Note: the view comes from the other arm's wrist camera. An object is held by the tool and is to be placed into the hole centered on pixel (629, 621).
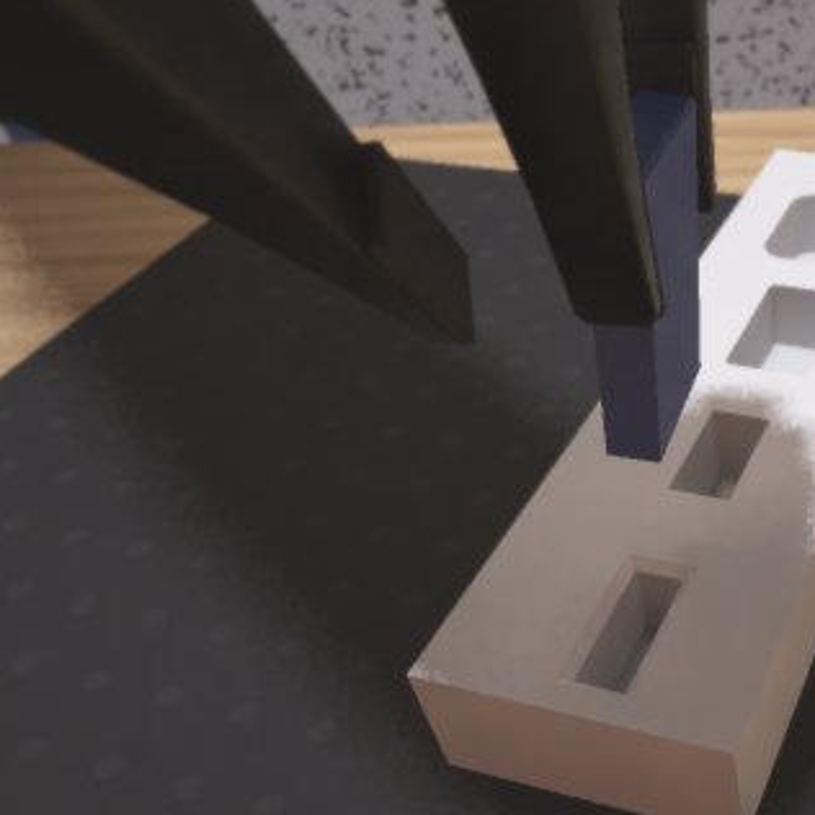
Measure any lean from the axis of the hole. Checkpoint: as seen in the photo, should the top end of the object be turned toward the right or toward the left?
left
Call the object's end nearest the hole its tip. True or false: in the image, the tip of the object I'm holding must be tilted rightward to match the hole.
True
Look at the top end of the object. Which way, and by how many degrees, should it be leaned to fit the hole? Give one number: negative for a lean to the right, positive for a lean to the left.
+4°
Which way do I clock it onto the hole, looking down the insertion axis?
Clockwise
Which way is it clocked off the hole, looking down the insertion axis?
Counterclockwise
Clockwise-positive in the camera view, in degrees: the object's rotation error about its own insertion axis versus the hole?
-7°
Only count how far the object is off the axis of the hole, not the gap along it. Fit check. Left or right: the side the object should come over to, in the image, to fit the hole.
Left
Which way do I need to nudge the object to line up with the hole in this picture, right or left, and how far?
Left, 10.3 mm
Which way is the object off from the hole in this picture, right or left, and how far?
Right, 10.3 mm
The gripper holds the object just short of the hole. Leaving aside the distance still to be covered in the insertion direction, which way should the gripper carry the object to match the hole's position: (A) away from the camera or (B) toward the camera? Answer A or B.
B
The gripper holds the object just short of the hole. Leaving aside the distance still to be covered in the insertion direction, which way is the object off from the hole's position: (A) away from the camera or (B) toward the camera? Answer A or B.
A
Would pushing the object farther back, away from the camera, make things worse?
Yes
